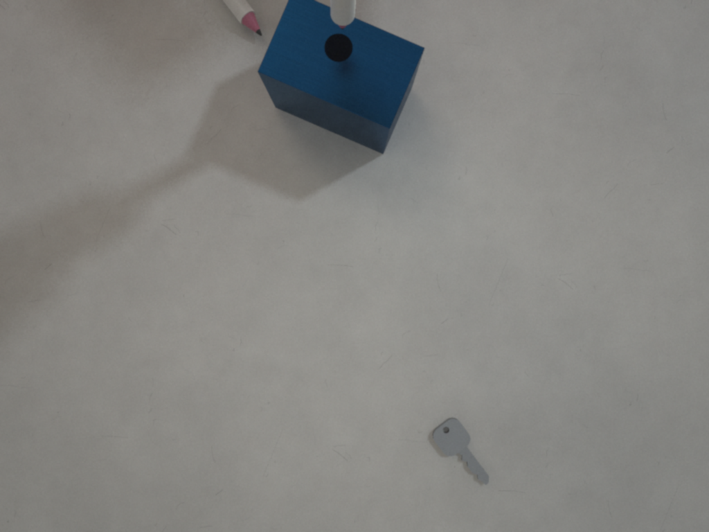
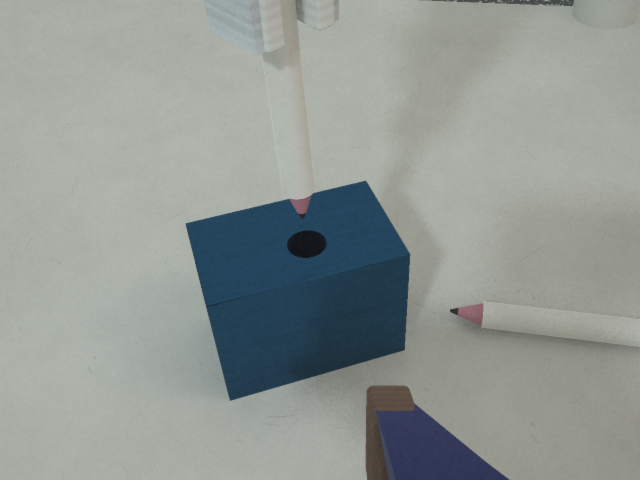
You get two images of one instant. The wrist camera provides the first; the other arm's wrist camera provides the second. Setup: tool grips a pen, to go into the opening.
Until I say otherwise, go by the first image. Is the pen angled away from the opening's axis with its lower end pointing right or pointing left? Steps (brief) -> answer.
Lower end at (342, 28)
20 mm back along its center line: (342, 4)
If it were straight, that would be at (341, 4)
The difference has a component of 1.7 px right
At about 2.37 px/mm, that's 1.7 / 2.37 = 0.7 mm
Its back end leans asin(0.7 / 20) = 2° that way, so its lower end points left
Answer: Left
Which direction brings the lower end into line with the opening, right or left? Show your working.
Lower end at (342, 28), opening at (338, 47)
Gap along the axis ≈ 15.0 mm
Pushed straight in, it lands at (343, 43)
Its miss has a component of 4.9 px right
Scale that way ≈ 2.02 px/mm
Offset = 4.9 / 2.02 = 2.4 mm
Answer: Left
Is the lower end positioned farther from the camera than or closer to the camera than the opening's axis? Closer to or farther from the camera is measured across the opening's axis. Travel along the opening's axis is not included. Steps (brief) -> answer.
The first image: lower end at (342, 28), opening at (338, 47)
The second image: lower end at (302, 217), opening at (306, 243)
Let g be the gap along the axis, d the offset away from the first image's camera, and s the offset to the right in the first image
s ≈ 2.4 mm
In the first image it looks 8.0 mm out along the axis: 0.42 g + 0.91 d - 0.01 s = 8.0
In the second image it looks 8.8 mm out along the axis: 0.73 g - 0.53 d - 0.44 s = 8.8
Solving: g = 14.9 mm, d = 1.9 mm
Answer: Farther
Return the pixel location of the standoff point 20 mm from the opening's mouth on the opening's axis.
(337, 27)
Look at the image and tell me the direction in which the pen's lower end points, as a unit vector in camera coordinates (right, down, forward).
[-0.04, 0.00, 1.00]
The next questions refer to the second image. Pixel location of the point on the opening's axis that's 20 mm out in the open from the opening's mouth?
(302, 200)
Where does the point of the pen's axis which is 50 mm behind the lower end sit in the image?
(285, 88)
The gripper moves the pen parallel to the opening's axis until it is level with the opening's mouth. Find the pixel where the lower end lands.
(305, 250)
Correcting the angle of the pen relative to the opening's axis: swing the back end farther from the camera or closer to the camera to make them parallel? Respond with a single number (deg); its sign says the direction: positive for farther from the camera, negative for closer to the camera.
1
